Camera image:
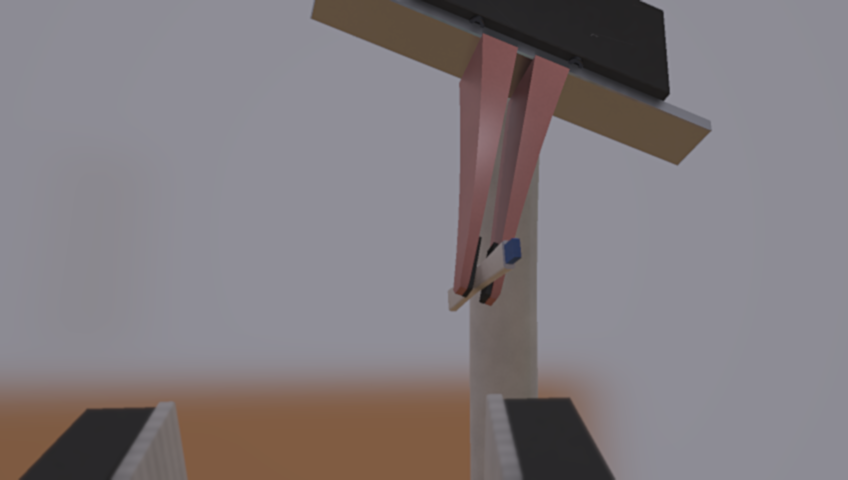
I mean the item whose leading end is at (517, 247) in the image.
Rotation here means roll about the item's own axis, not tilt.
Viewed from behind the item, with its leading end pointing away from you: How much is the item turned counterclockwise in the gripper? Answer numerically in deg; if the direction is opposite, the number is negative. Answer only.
-18

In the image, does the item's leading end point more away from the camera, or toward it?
toward

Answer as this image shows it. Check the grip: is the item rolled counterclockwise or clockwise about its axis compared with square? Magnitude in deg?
counterclockwise, 18 deg

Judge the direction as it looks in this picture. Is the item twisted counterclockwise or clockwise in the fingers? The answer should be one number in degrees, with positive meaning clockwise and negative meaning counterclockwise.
-18
